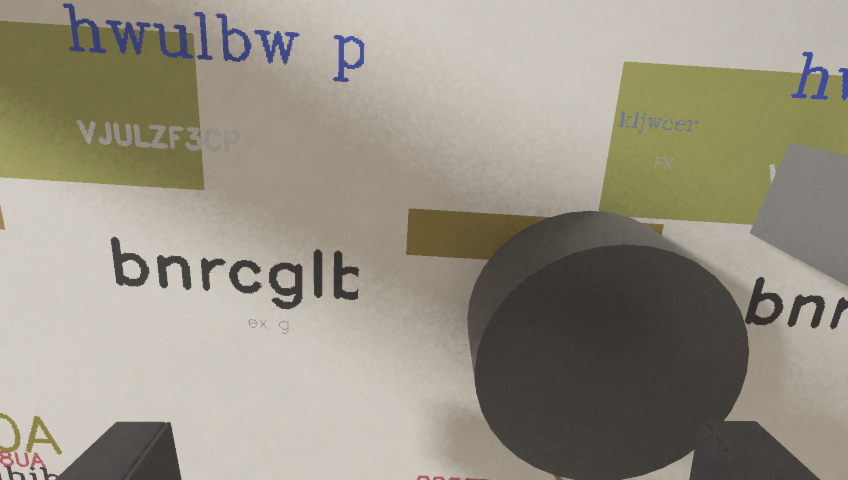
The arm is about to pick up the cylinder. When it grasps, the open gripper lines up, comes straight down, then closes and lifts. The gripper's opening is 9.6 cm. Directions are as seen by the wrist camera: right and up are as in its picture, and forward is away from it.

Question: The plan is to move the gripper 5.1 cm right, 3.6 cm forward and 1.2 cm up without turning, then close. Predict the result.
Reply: It's held firmly, and lifts cleanly.
